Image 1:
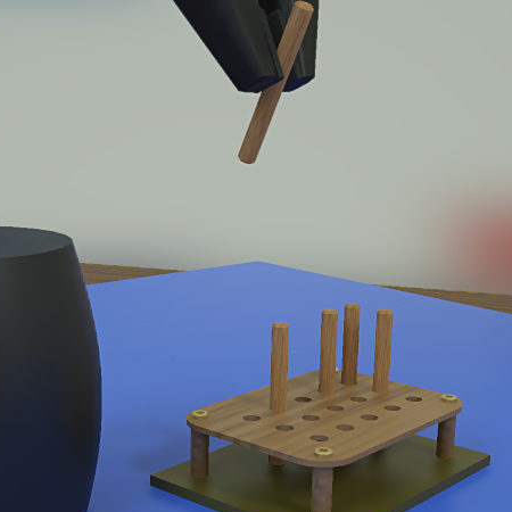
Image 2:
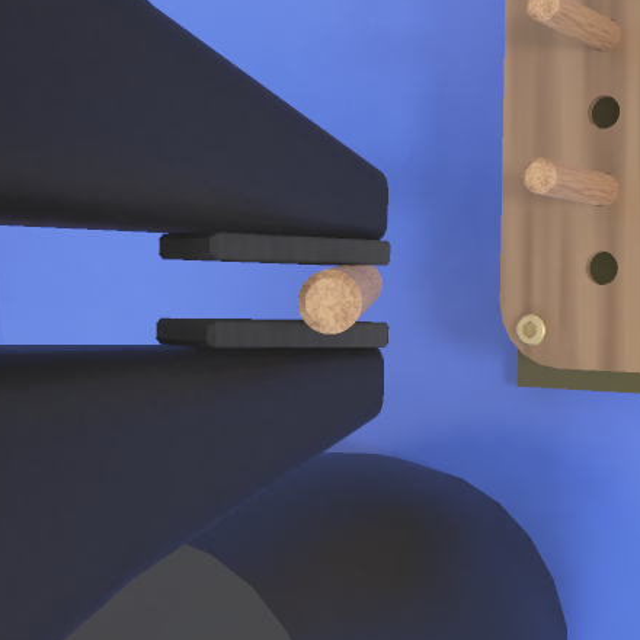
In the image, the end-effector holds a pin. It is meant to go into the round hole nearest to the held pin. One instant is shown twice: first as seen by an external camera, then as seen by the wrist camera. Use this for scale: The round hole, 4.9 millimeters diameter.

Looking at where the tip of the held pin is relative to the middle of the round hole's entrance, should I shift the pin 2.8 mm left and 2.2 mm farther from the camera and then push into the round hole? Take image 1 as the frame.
No. That move goes the wrong way. Swing the pin's back end 18.6° left and 19.9° farther from the camera, pivoting on its tip. Move the pin 2.8 mm right and 2.2 mm farther from the camera. Then guide it straight in.
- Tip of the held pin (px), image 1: (245, 160)
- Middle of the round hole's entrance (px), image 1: (251, 418)
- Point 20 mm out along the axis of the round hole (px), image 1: (253, 346)
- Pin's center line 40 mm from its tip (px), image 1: (303, 7)
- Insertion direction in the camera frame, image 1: [-0.01, 0.97, 0.26]
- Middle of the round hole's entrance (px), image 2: (601, 268)
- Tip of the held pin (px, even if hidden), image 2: (359, 283)
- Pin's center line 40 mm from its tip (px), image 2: (330, 301)
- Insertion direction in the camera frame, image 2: [0.49, 0.07, 0.87]
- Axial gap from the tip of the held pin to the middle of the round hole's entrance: 68.9 mm
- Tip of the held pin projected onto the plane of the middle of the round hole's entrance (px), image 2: (596, 292)
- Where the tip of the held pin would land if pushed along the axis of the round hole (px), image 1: (241, 420)

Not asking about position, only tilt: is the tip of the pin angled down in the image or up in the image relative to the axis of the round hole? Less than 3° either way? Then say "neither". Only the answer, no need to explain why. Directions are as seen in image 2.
neither

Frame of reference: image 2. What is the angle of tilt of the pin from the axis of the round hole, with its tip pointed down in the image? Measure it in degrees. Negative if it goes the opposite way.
-1.3
